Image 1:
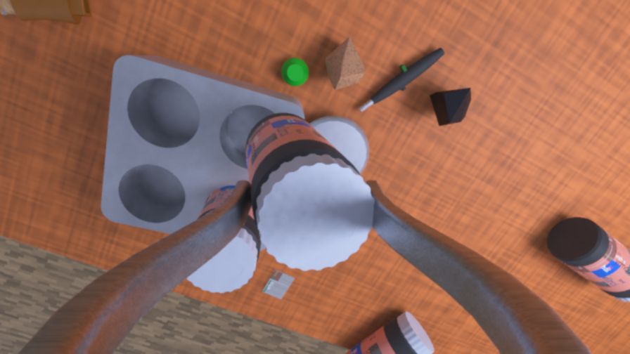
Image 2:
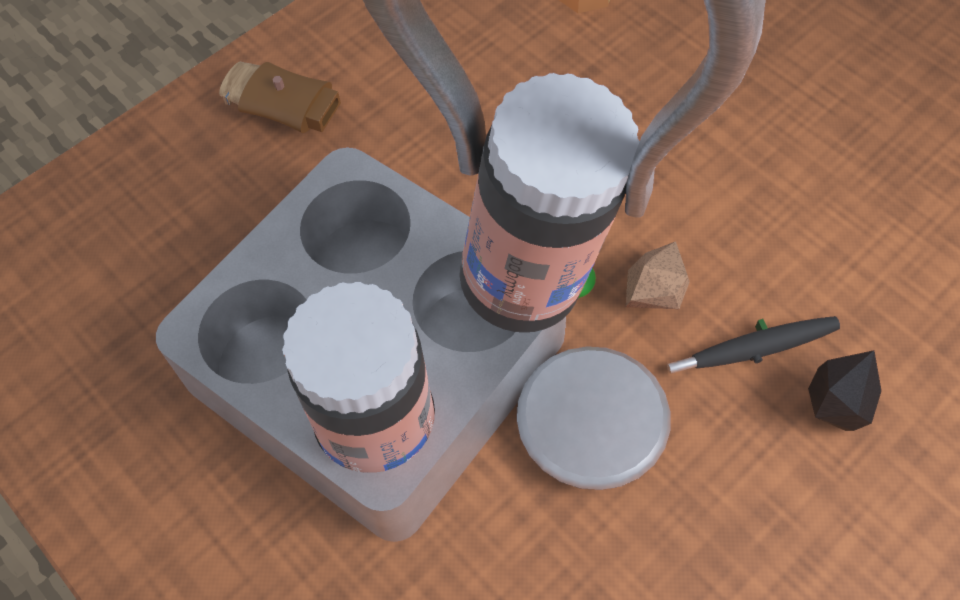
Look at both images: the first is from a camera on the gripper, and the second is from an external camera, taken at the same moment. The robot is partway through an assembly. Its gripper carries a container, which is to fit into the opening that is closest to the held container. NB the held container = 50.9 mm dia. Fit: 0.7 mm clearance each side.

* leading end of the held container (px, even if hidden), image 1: (282, 148)
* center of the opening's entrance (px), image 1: (253, 138)
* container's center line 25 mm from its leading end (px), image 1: (288, 159)
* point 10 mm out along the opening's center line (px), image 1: (252, 141)
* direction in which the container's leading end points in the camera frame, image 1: [-0.23, -0.35, 0.91]
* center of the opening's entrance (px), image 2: (470, 299)
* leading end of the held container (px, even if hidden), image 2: (519, 278)
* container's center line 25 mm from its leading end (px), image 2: (528, 250)
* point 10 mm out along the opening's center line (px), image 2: (469, 288)
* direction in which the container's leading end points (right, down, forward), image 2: [-0.11, 0.42, 0.90]
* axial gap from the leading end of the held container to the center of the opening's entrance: 32 mm
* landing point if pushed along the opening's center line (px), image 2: (520, 314)
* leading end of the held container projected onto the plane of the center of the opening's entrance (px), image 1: (283, 137)

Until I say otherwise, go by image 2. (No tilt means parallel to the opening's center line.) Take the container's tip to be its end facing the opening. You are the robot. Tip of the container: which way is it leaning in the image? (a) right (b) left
b

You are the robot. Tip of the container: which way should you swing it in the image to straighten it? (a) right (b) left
a

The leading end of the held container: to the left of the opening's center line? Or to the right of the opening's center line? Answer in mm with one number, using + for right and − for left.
22

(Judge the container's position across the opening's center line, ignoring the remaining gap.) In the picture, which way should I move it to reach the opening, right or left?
left

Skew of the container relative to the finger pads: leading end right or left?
left

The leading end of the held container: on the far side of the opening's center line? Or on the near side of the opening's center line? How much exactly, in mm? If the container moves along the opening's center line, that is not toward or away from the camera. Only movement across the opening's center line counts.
9 mm to the near side

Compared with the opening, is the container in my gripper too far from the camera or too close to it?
It's too close to the camera.

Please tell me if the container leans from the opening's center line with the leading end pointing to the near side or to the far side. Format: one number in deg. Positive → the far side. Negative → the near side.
4

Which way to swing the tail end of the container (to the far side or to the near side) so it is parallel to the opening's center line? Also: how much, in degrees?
4° to the far side
